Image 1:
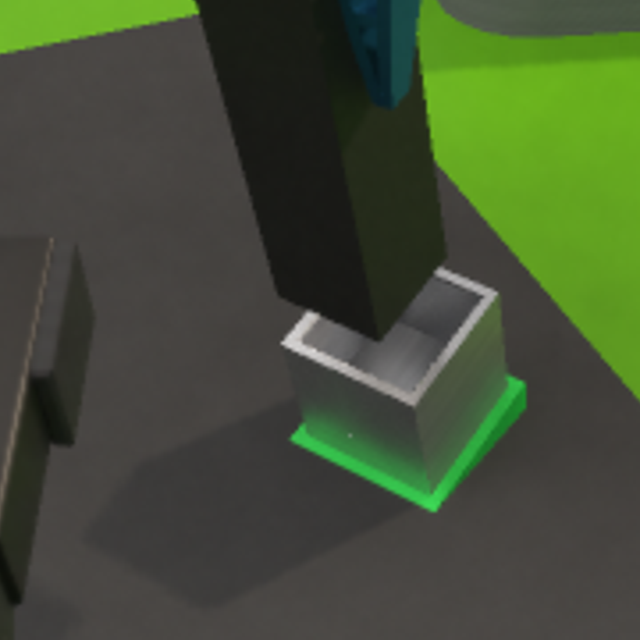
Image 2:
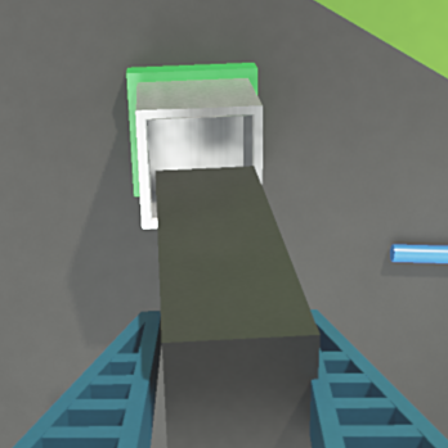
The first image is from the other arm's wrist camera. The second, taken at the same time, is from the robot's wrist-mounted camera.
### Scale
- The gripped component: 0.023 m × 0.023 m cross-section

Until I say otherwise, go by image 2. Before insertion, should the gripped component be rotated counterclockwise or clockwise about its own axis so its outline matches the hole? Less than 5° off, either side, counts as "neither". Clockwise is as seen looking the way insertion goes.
neither
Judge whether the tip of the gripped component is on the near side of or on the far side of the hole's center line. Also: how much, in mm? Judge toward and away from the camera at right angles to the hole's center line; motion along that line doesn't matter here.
Far side, 5.2 mm
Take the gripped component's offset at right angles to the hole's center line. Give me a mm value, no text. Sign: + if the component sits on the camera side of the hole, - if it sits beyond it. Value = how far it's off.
-5.2
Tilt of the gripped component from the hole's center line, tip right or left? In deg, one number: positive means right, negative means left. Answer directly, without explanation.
0
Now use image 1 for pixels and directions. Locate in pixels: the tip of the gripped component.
(362, 276)
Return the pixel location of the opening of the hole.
(390, 318)
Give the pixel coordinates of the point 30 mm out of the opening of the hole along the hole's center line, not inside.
(370, 216)
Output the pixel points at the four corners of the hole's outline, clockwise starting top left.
(372, 250), (481, 296), (409, 391), (298, 339)
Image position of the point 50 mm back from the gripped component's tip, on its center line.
(322, 79)
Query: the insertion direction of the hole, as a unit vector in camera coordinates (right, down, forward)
[0.10, 0.63, 0.77]
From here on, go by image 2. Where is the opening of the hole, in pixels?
(201, 168)
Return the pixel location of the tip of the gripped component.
(205, 214)
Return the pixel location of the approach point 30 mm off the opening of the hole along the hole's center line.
(209, 210)
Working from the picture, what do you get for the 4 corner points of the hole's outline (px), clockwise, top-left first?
(146, 120), (252, 116), (252, 214), (151, 219)
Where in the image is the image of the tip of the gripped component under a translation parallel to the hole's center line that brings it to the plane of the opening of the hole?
(201, 188)
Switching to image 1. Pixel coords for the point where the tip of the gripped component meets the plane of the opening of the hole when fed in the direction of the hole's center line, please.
(375, 336)
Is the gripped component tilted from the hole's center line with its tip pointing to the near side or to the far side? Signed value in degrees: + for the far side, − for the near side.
0
